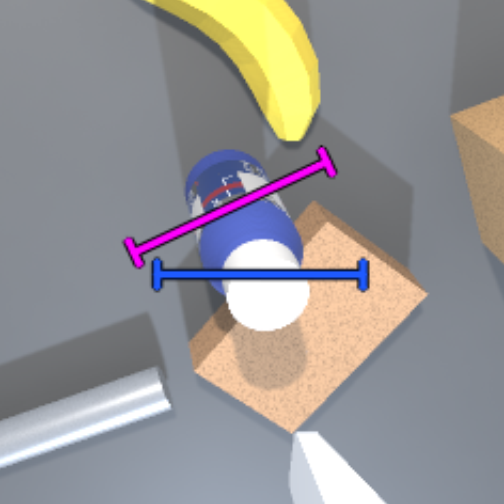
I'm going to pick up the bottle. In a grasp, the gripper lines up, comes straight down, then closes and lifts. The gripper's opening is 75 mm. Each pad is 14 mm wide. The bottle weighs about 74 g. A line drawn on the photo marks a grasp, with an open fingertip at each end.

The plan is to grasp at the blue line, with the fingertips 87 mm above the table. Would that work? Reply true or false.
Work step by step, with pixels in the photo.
Open fingertips: [157, 274] and [363, 274]
Way in: clear.
The fingers overlap it by 17 mm from their tips.
Width at the pads: 27 mm
Once gripped, the pads press on it head-on.
Weight: about 74 g
Center of mass: [242, 230], 1 mm horizontally from the middle of where it's gripped
The pads can hold that.
Answer: true
